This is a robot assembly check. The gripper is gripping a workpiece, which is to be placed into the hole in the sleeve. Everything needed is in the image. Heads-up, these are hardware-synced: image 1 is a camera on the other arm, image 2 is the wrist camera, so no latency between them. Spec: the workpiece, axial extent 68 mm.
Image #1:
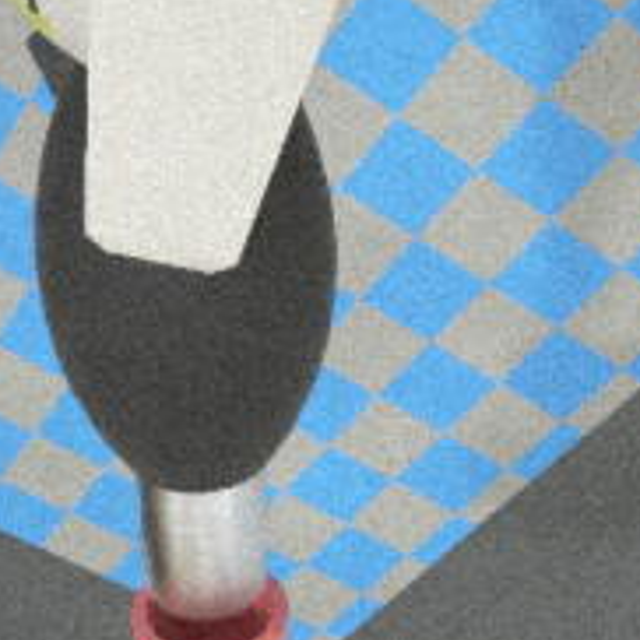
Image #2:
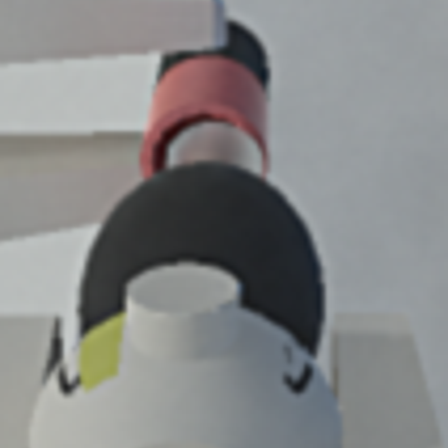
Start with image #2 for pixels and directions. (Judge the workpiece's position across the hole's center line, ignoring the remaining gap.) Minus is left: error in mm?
1.3 mm
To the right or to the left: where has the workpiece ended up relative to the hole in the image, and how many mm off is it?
To the right, 1.3 mm
